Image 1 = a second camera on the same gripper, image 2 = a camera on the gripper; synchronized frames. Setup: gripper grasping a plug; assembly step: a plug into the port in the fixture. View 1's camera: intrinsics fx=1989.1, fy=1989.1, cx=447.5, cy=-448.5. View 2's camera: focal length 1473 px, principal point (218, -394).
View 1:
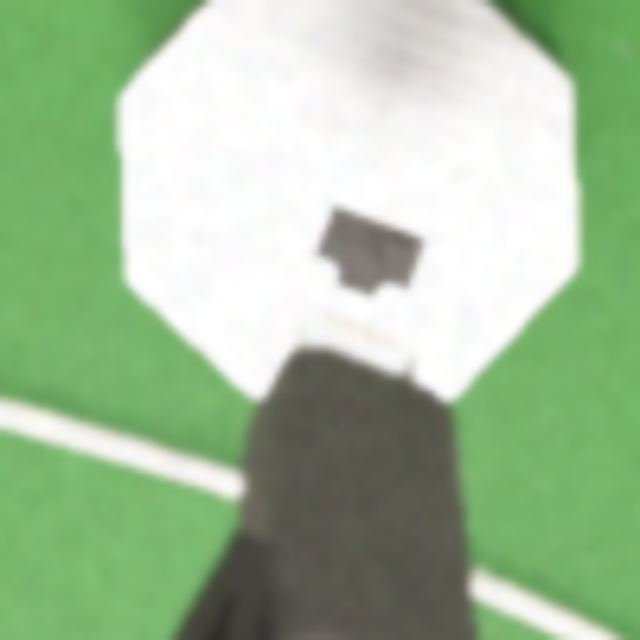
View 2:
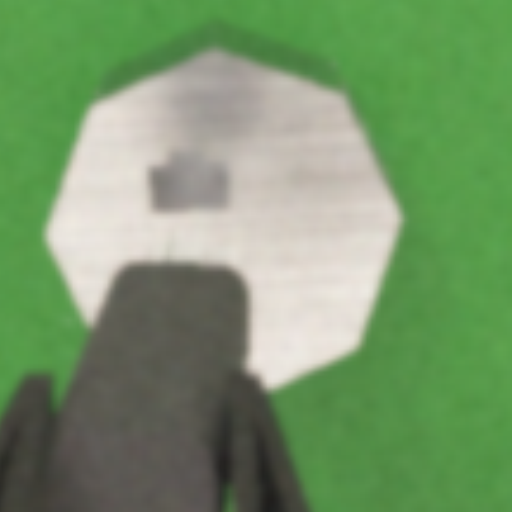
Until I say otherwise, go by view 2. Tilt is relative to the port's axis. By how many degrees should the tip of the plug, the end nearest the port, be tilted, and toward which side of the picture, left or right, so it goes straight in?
4° to the left
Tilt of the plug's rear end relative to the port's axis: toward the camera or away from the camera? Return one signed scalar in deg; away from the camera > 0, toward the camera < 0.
-3
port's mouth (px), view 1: (371, 247)
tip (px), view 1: (348, 347)
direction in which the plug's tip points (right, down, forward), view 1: [-0.05, -0.09, 0.99]
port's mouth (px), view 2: (188, 187)
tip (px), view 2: (192, 270)
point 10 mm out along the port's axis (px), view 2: (186, 214)
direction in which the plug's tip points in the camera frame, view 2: [0.09, 0.06, 0.99]
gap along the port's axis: 28.5 mm
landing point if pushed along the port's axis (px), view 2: (198, 187)
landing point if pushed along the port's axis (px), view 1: (359, 242)
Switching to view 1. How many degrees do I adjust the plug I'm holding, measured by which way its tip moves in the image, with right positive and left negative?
3°
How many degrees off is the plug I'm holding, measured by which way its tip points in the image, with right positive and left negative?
-3°
